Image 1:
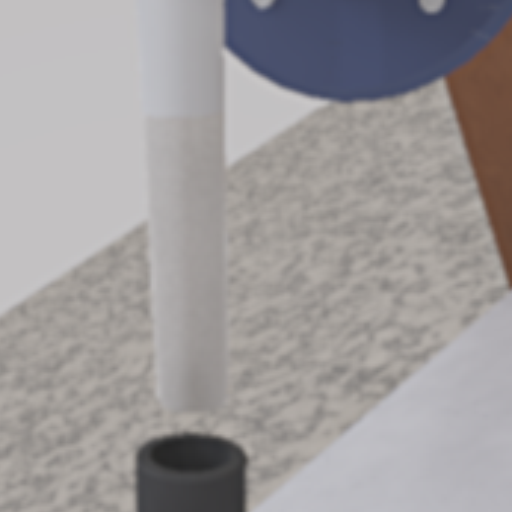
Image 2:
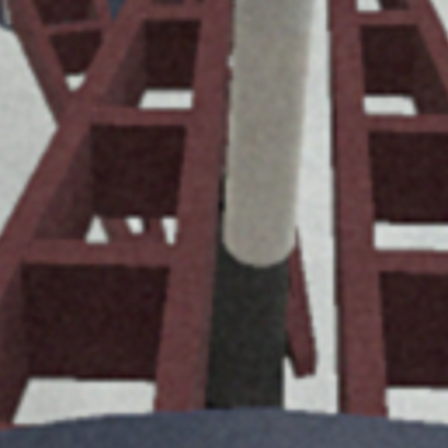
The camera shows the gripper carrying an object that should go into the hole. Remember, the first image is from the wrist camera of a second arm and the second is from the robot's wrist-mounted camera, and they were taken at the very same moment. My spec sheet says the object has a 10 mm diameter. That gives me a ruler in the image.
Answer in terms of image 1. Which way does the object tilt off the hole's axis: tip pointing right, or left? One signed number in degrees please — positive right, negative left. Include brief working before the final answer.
Tip at [193, 401]
30 mm back along its center line: [185, 173]
If it were straight, that would be at [194, 174]
The difference has a component of 8.4 px left
At about 8.01 px/mm, that's 8.4 / 8.01 = 1.0 mm
Its back end leans asin(1.0 / 30) = 2° that way, so its tip points right
Final answer: 2
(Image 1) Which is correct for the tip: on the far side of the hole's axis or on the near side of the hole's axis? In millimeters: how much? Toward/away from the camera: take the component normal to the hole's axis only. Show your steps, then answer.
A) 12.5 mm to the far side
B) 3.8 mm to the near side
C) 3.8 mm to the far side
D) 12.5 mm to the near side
Image 1: tip at [193, 401], hole at [191, 454]
Image 2: tip at [259, 243], hole at [240, 200]
Let g be the gap along the axis, d the offset away from image 1's camera, and s the offset to the right in image 1
s ≈ 0.4 mm
In image 1 it looks 7.2 mm out along the axis: 0.91 g + 0.41 d = 7.2
In image 2 it looks -5.9 mm out along the axis: 0.78 g - 0.61 d - 0.15 s = -5.9
Solving: g = 2.3 mm, d = 12.5 mm
Final answer: A
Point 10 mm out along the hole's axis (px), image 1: [191, 381]
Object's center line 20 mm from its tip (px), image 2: [266, 126]
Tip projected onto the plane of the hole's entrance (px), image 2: [258, 256]
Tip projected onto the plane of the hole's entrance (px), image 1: [193, 416]
